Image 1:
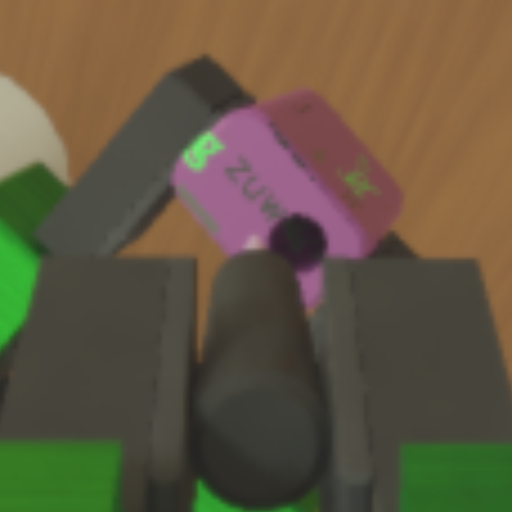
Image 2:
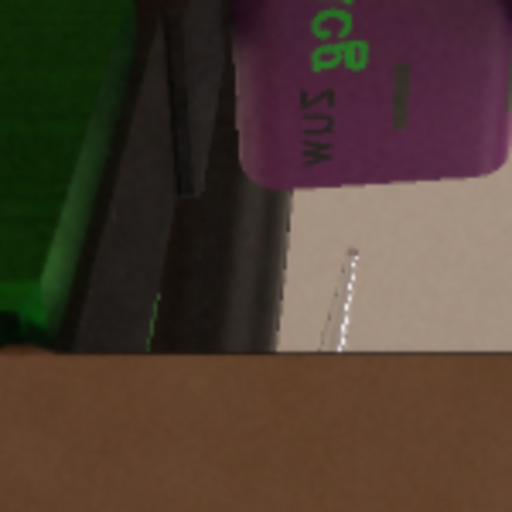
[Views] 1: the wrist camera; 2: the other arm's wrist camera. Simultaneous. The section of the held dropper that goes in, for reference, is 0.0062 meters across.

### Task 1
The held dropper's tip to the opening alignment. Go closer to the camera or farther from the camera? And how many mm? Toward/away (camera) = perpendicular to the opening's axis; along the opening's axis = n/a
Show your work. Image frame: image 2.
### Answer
Tip at [352, 252], opening at [315, 131]
Gap along the axis ≈ 20.0 mm
Pushed straight in, it lands at [354, 128]
Its miss has a component of 3.4 px farther from the camera
Scale that way ≈ 6.85 px/mm
Offset = 3.4 / 6.85 = 0.5 mm
=> 0.5 mm closer
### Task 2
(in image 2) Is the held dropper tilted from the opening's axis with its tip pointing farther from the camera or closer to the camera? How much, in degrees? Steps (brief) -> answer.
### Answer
Tip at [352, 252]
20 mm back along its center line: [334, 339]
If it were straight, that would be at [350, 359]
The difference has a component of 18.8 px farther from the camera
At about 6.9 px/mm, that's 18.8 / 6.9 = 2.7 mm
Its tail end leans asin(2.7 / 20) = 8° that way, so its tip points closer to the camera
=> 8° closer
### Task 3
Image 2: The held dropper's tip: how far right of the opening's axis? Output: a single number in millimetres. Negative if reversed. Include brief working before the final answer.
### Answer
Tip at [352, 252], opening at [315, 131]
Gap along the axis ≈ 20.0 mm
Pushed straight in, it lands at [354, 128]
Its miss has a component of 38.9 px right
Scale that way ≈ 9.46 px/mm
Offset = 38.9 / 9.46 = 4.1 mm
=> +4.1
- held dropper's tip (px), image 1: [254, 239]
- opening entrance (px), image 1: [297, 244]
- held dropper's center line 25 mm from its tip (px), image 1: [255, 261]
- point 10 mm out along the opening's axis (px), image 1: [286, 254]
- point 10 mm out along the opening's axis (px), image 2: [316, 196]
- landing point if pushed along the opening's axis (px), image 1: [278, 221]
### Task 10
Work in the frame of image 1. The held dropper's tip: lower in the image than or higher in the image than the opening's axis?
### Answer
higher
